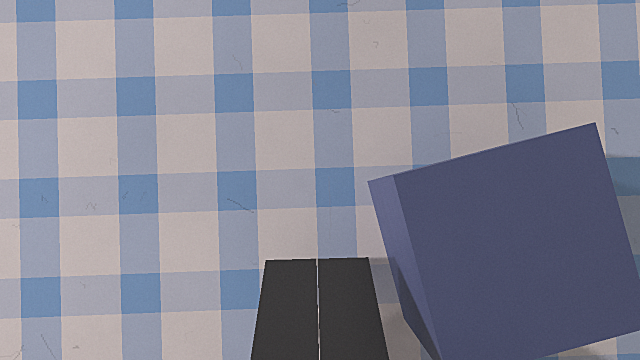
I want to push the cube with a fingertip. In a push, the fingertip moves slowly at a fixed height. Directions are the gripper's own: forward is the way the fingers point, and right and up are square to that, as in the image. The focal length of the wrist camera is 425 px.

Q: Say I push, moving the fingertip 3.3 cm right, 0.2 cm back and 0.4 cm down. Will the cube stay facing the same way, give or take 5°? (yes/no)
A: no
